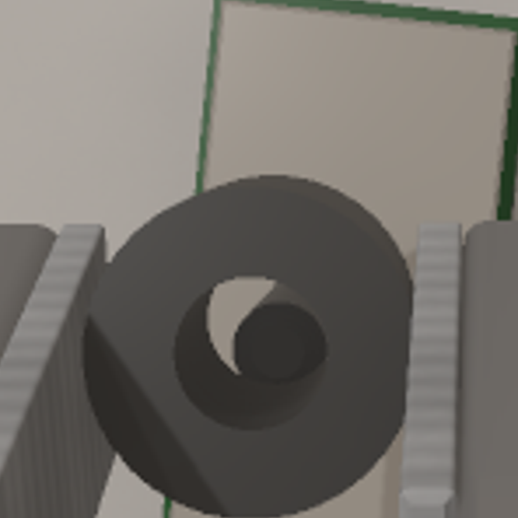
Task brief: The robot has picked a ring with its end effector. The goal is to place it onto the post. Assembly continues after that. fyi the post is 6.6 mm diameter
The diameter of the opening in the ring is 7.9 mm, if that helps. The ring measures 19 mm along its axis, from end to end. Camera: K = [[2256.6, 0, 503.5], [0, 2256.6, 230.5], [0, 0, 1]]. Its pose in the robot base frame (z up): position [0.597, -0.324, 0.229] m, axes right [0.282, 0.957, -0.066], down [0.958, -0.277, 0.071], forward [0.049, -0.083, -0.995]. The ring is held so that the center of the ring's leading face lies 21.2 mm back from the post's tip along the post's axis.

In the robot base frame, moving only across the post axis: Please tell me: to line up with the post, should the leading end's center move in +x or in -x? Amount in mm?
+x, 4.1 mm
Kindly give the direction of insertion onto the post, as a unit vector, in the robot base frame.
[-0.03, -0.07, -1.00]
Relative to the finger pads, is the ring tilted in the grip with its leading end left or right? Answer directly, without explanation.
Left
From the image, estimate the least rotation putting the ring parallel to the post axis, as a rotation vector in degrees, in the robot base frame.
[2, 1, 0]
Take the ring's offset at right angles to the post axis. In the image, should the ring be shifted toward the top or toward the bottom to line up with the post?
Toward the bottom
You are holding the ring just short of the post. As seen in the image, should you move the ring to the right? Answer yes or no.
No
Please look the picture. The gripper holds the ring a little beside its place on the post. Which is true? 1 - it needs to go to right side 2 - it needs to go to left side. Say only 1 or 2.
2
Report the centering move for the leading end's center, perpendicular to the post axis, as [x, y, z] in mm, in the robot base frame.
[4.1, -3.1, 0.1]
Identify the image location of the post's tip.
(277, 352)
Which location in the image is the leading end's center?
(274, 318)
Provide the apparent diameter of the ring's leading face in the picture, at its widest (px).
288 px
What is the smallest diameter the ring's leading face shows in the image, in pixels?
284 px
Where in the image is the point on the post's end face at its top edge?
(277, 326)
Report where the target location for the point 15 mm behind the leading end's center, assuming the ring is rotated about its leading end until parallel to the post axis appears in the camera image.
(247, 351)
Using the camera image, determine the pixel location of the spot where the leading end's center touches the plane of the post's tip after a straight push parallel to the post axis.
(303, 282)
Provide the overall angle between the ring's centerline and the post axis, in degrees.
2 degrees
